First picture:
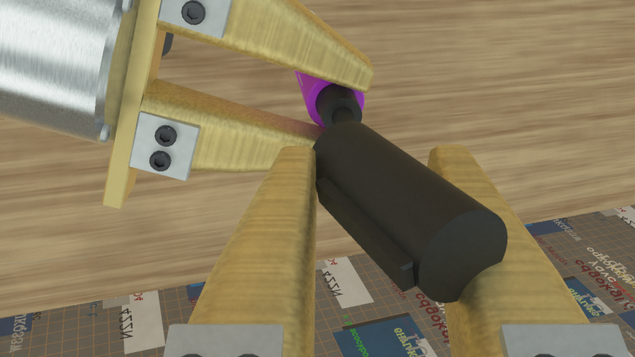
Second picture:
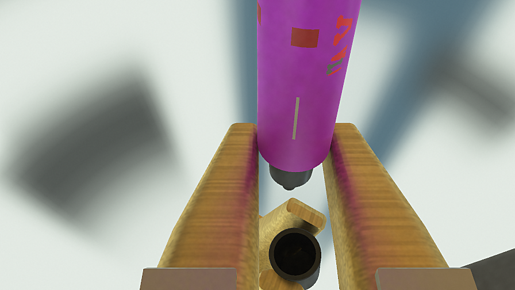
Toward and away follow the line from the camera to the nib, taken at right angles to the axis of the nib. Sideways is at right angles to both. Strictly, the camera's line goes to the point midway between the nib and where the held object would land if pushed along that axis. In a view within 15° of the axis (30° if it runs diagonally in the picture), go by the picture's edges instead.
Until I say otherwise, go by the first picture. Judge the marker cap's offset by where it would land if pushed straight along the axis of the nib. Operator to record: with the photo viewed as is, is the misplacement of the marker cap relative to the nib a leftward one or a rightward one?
Leftward

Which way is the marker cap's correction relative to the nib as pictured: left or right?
Right

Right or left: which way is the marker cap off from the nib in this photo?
It's off to the left.

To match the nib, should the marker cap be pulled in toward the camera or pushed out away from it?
Pushed out

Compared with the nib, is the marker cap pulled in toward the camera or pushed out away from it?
Pulled in

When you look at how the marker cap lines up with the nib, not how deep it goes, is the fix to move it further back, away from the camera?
Yes

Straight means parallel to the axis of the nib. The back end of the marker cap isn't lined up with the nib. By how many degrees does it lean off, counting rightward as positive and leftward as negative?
+15.5°

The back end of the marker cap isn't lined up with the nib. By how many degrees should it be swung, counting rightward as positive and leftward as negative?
-15.5°
